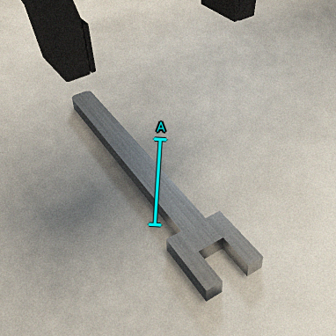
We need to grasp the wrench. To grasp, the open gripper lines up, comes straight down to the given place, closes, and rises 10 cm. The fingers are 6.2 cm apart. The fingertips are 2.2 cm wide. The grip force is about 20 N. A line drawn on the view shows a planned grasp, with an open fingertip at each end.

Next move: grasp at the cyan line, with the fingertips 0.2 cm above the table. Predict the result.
A finger hits the wrench on the way in.
